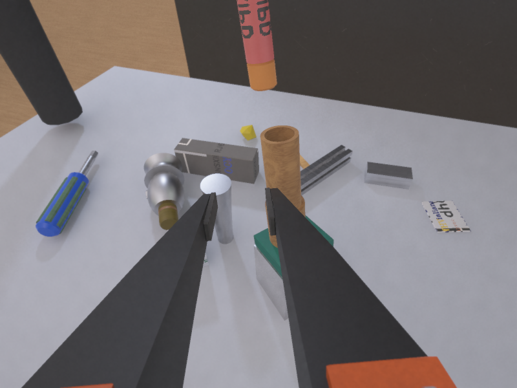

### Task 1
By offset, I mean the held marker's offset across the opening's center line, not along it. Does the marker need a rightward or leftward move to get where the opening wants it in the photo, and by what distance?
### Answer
Rightward, 5.3 mm

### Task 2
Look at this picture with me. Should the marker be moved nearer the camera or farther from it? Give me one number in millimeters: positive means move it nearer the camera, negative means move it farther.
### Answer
+2.9 mm

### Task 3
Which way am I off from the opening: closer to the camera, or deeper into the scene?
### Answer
Deeper into the scene.

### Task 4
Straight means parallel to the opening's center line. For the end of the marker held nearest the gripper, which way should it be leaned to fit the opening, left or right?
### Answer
right

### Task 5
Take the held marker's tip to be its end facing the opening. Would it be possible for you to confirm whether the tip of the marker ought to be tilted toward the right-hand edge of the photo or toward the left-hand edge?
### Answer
It ought to be tilted toward the left-hand edge.
